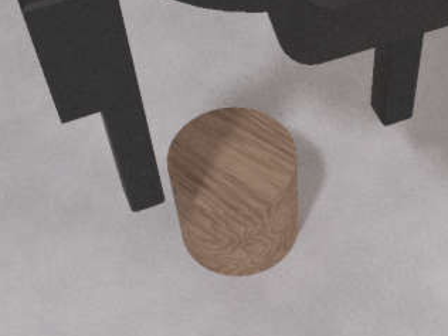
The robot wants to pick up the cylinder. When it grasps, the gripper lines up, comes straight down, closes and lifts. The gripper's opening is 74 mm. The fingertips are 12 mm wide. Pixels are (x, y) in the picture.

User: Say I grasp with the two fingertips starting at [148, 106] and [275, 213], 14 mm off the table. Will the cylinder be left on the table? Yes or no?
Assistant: Yes
